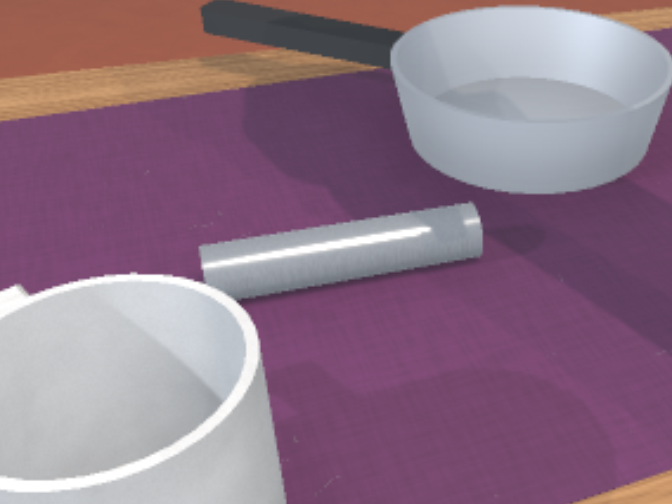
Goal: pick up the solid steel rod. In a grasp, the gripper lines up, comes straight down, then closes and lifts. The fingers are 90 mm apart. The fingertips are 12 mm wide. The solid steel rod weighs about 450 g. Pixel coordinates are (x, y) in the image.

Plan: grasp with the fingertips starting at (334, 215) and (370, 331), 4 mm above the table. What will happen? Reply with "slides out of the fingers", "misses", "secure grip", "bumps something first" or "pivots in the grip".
secure grip
